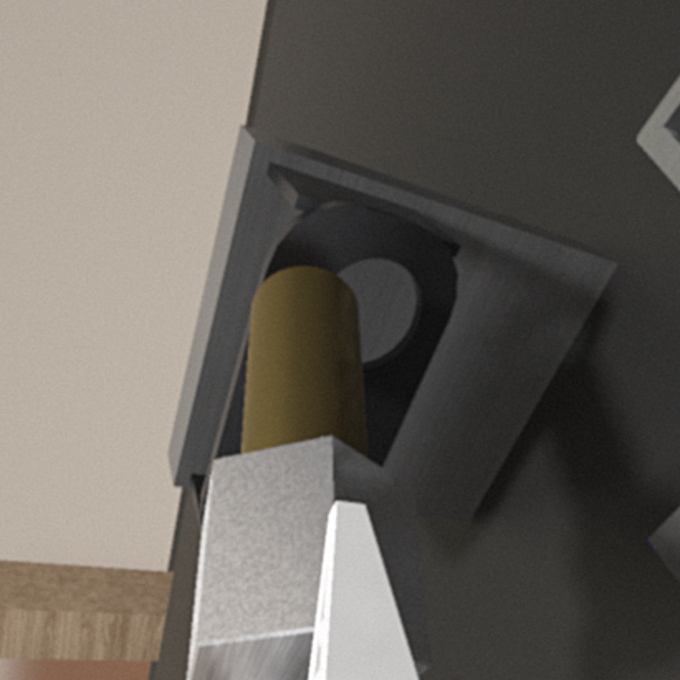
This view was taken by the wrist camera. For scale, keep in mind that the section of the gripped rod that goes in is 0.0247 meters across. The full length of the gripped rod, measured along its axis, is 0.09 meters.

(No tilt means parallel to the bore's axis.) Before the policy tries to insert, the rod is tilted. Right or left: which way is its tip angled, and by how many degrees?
Right, 14 degrees
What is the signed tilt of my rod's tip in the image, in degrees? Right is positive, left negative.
14°
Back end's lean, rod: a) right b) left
b
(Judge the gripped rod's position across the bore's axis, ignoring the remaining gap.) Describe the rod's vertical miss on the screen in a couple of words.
Too far up
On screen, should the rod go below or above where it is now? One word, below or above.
below
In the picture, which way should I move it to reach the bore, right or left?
right
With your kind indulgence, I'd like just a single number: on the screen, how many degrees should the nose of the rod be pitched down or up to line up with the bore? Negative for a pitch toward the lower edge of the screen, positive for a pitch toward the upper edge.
-16°
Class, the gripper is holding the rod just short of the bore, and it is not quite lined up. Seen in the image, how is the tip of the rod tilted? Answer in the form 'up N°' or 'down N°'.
up 16°
